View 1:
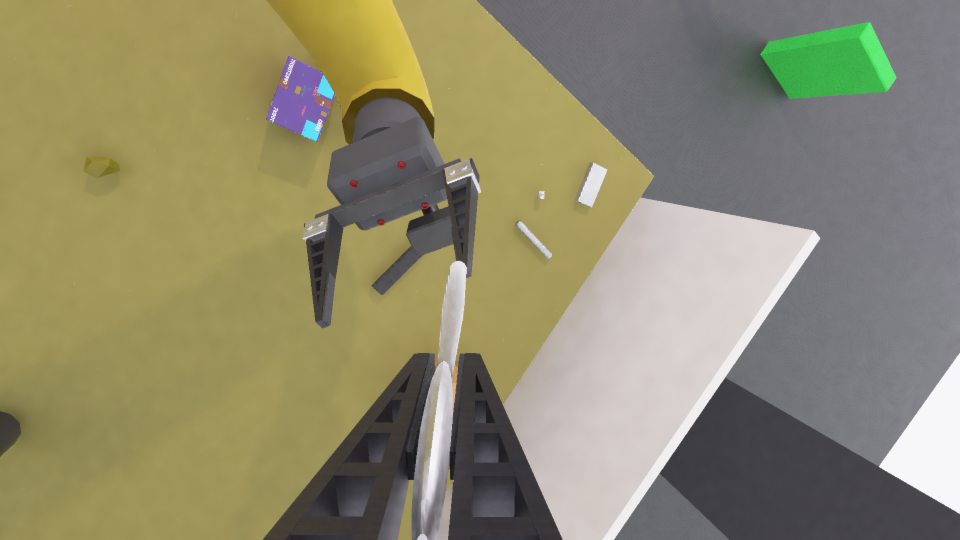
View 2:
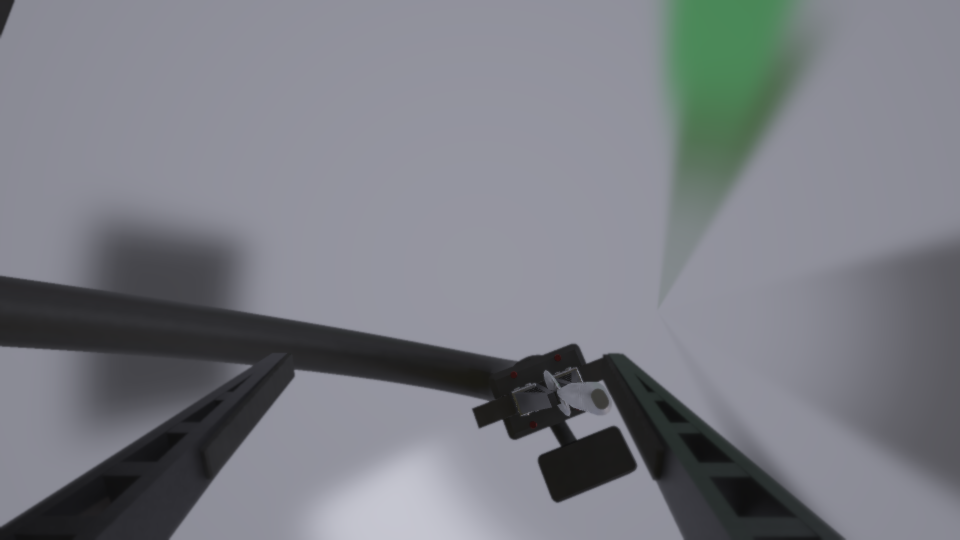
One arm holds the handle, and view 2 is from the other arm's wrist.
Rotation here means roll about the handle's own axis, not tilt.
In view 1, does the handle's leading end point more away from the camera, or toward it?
Away
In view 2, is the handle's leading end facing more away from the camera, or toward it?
Toward
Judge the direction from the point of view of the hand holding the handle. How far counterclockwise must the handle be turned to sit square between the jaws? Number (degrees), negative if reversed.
6
